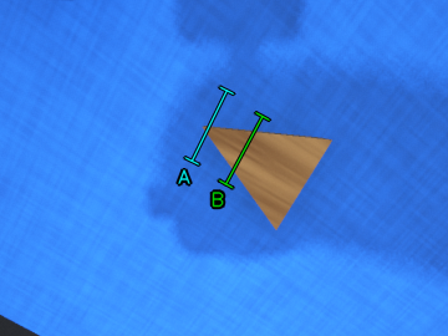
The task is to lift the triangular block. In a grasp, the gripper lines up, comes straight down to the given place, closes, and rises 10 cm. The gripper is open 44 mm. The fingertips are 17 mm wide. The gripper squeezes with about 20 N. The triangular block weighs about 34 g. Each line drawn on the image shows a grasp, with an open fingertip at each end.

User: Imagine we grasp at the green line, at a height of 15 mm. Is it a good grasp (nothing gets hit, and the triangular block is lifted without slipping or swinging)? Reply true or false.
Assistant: true
